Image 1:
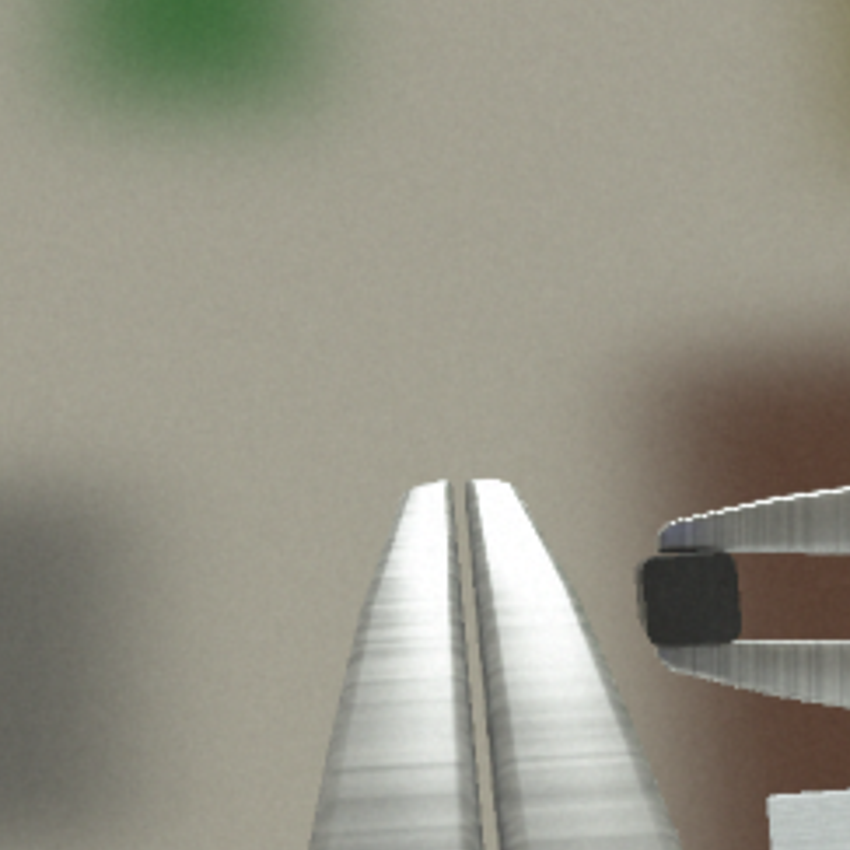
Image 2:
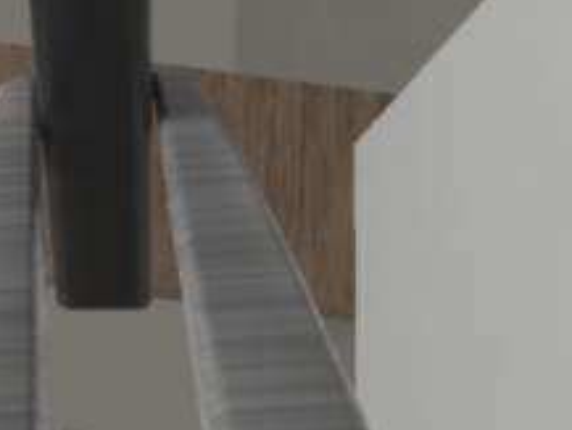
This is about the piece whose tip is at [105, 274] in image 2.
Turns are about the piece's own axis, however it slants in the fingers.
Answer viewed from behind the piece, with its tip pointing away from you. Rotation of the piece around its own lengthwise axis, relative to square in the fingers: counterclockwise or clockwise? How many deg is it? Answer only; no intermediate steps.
5 deg clockwise
